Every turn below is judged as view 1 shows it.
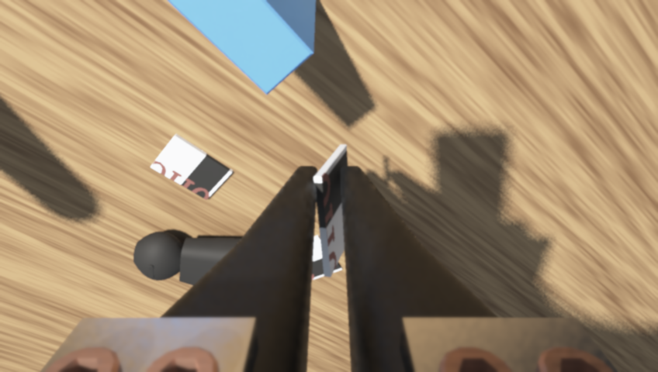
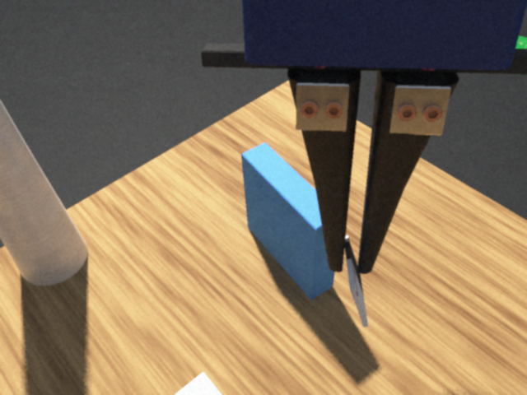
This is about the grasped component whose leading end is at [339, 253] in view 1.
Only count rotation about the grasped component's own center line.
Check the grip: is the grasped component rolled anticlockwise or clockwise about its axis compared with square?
Clockwise
